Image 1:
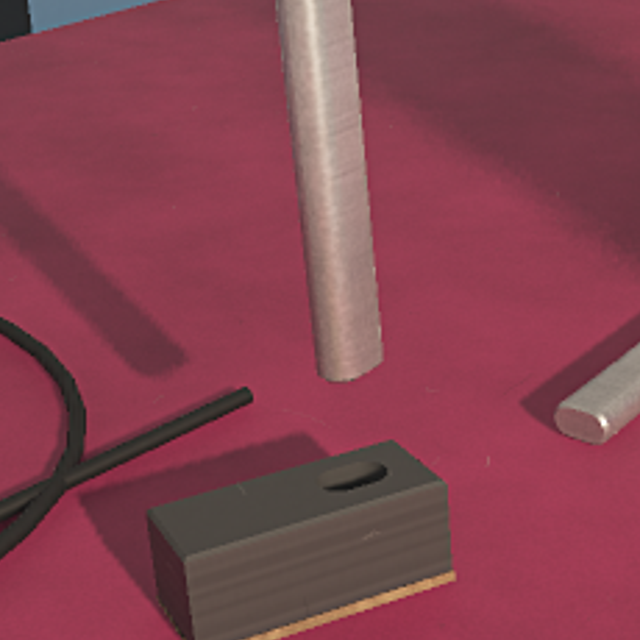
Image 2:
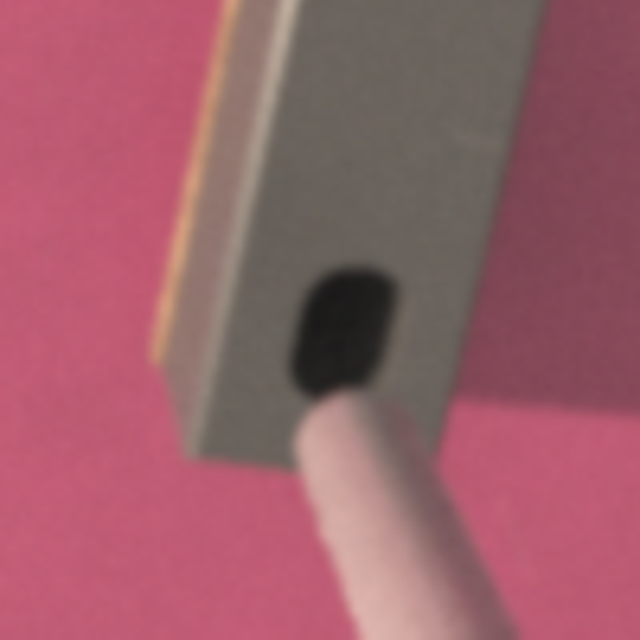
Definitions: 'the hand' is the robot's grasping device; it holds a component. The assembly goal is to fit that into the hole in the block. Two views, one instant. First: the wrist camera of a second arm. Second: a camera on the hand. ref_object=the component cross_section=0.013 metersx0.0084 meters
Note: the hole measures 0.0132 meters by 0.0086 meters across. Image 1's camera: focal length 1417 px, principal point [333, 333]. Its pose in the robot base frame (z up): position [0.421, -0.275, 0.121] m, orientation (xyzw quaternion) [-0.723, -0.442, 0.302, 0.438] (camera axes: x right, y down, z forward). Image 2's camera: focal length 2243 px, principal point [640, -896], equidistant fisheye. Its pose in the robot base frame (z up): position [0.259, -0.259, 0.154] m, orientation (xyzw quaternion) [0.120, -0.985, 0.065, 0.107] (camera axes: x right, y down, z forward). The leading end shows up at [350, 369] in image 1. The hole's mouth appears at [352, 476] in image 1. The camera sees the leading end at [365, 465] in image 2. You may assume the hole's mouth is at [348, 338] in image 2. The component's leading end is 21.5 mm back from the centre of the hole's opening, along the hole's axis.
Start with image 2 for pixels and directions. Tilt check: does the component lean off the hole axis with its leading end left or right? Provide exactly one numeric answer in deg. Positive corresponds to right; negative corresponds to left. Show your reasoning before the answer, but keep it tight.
Leading end at [365, 465]
20 mm back along its center line: [427, 608]
If it were straight, that would be at [426, 613]
The difference has a component of 2.8 px right
At about 16.26 px/mm, that's 2.8 / 16.26 = 0.2 mm
Its tail end leans asin(0.2 / 20) = 1° that way, so its leading end points left
Answer: -1
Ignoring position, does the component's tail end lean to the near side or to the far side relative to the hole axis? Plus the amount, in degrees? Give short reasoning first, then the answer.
If it were straight, the component would be seen about 31° from end-on
It's seen about 30° from end-on
Its tail end leans 31 - 30 = 1° to the near side, so its leading end points to the far side
Answer: Near side, 1 degree
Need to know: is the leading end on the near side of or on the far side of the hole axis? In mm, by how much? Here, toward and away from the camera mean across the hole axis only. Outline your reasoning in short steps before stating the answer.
Image 2: leading end at [365, 465], hole at [348, 338]
Image 1: leading end at [350, 369], hole at [352, 476]
Let g be the gap along the axis, d the offset away from image 2's camera, and s the offset to the right in image 2
s ≈ -2.5 mm
In image 2 it looks 8.9 mm out along the axis: 0.47 g + 0.88 d + 0.01 s = 8.9
In image 1 it looks 17.9 mm out along the axis: 0.88 g + 0.38 d + 0.27 s = 17.9
Solving: g = 21.7 mm, d = -1.5 mm
Answer: Near side, 1.5 mm
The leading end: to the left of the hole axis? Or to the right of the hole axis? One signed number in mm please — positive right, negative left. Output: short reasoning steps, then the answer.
Leading end at [365, 465], hole at [348, 338]
Gap along the axis ≈ 21.5 mm
Pushed straight in, it lands at [313, 335]
Its miss has a component of 31.5 px left
Scale that way ≈ 12.76 px/mm
Offset = 31.5 / 12.76 = 2.5 mm
Answer: -2.5
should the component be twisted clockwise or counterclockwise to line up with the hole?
clockwise
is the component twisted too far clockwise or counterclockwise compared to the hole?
counterclockwise
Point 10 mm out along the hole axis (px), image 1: [347, 425]
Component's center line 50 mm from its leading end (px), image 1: [320, 76]
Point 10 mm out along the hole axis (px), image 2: [372, 394]
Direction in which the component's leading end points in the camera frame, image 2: [-0.30, 0.10, 0.95]
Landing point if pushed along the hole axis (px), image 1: [359, 482]
